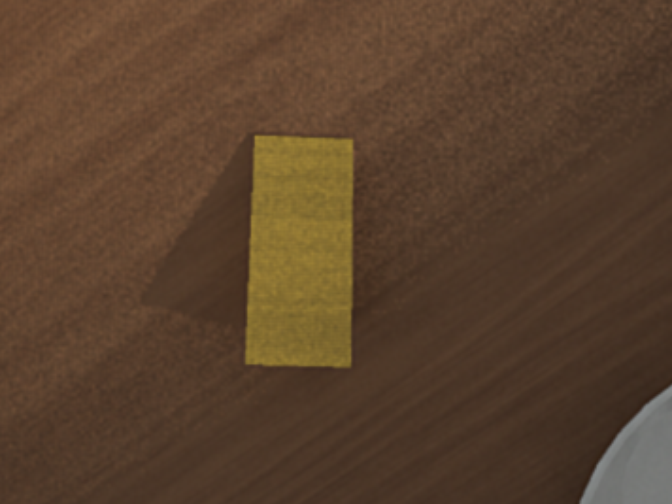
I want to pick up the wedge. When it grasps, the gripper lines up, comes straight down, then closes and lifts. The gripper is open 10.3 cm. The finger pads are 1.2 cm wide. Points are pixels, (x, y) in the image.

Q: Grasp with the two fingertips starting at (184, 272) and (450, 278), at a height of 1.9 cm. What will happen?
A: It's held firmly, and lifts cleanly.
